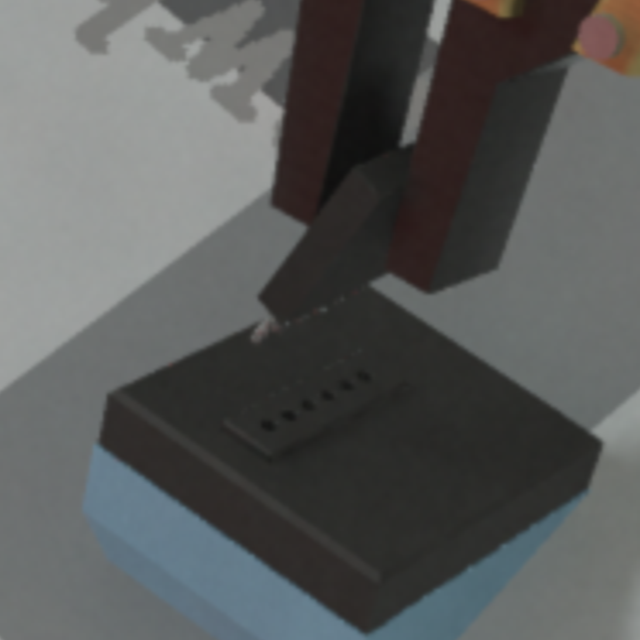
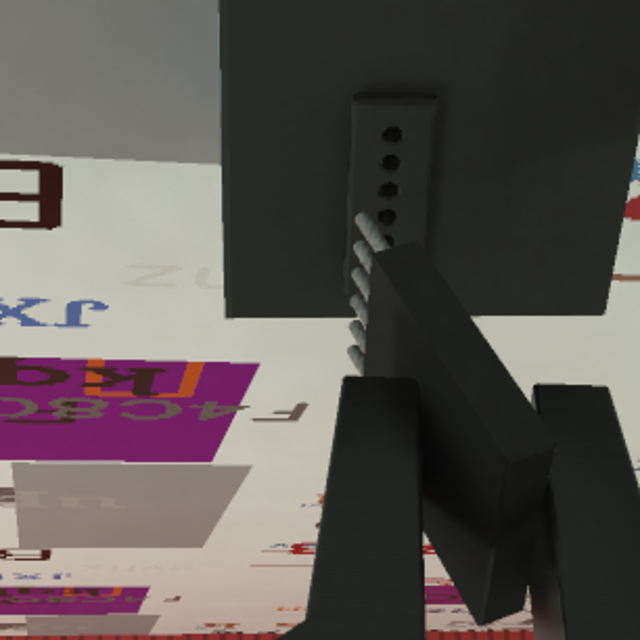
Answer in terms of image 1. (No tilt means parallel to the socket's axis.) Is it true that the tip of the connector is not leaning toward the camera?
Yes

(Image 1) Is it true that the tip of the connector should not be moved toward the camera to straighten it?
No

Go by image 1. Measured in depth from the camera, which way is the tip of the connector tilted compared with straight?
Away from the camera

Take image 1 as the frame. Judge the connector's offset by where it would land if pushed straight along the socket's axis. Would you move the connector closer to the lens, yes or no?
Yes

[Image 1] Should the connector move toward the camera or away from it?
toward

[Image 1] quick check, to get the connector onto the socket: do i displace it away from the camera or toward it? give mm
toward the camera, 1.2 mm

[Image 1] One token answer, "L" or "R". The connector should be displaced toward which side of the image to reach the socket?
R

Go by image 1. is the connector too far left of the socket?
yes

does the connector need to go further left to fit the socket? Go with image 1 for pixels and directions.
no

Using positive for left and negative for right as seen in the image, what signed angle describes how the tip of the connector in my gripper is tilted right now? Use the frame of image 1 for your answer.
17°
